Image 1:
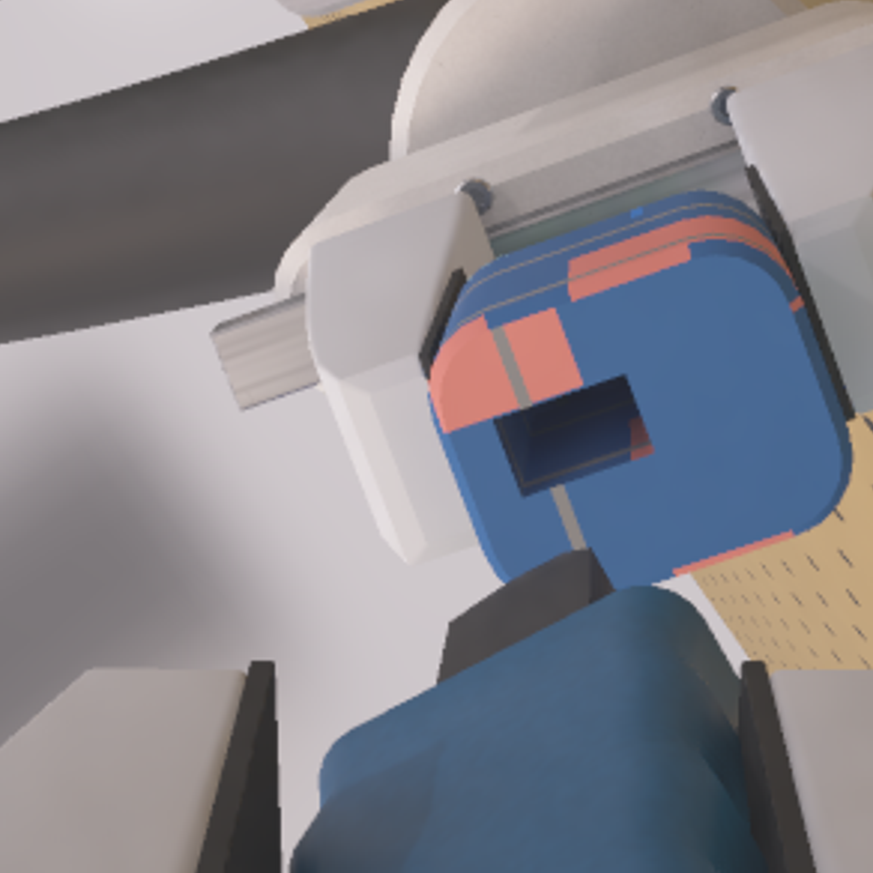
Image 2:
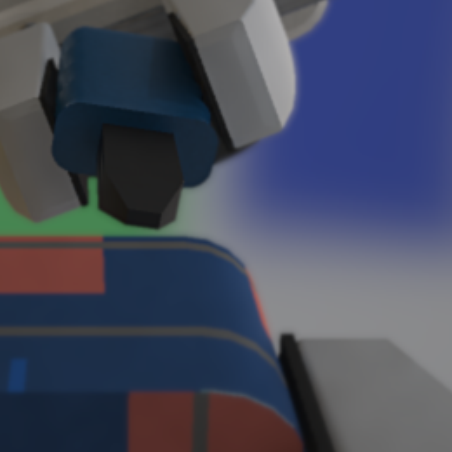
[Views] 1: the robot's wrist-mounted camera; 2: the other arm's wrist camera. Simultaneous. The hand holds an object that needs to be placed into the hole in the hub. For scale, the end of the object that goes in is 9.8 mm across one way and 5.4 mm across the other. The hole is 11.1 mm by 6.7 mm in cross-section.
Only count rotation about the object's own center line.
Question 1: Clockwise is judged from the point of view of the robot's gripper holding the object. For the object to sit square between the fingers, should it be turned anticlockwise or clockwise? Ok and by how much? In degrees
Clockwise, 30°

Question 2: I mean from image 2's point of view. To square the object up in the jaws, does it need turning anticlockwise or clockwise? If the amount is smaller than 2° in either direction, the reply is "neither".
Anticlockwise

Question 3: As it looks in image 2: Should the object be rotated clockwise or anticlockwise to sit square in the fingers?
Anticlockwise

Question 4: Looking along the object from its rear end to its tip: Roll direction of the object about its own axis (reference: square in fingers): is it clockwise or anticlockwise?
Anticlockwise
